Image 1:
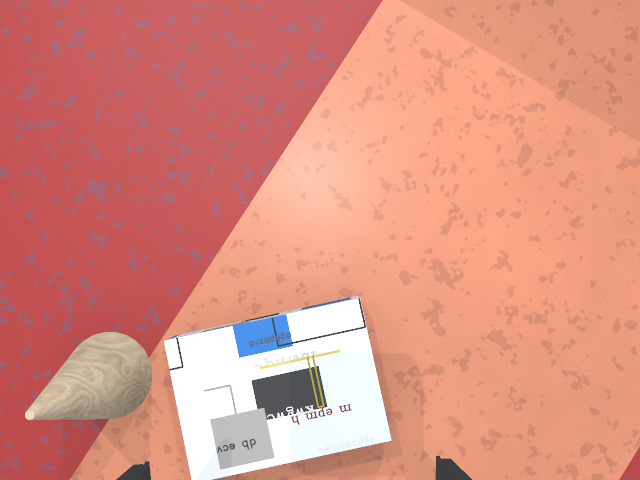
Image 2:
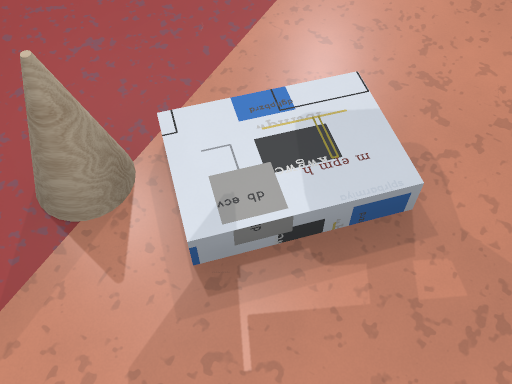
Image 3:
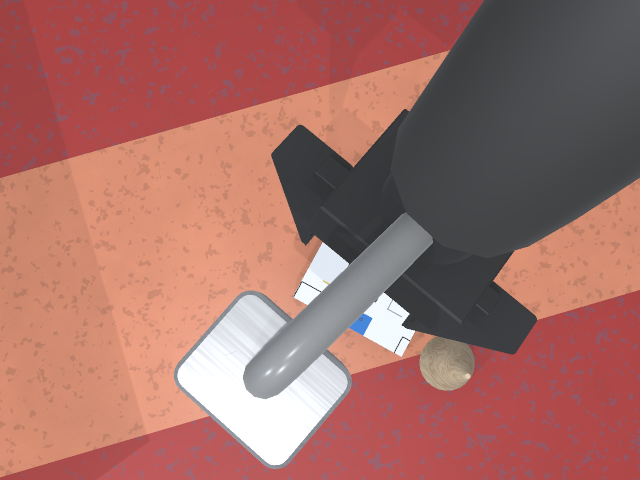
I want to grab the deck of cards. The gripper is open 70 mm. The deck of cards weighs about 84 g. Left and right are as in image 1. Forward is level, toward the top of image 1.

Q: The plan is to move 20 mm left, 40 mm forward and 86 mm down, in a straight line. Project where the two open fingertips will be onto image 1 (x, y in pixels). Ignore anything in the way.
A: [176, 296] and [344, 292]

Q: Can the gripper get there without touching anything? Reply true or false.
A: true
